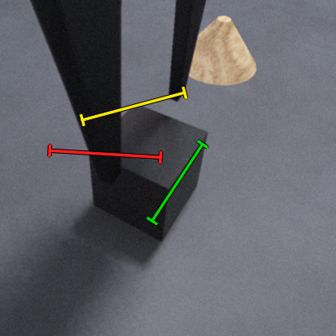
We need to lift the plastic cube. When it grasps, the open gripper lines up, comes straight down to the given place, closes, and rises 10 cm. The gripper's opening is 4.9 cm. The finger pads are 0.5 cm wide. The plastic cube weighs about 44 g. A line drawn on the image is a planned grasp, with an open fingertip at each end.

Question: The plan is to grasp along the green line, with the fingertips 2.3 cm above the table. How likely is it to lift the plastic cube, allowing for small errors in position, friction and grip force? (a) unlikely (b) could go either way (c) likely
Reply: c
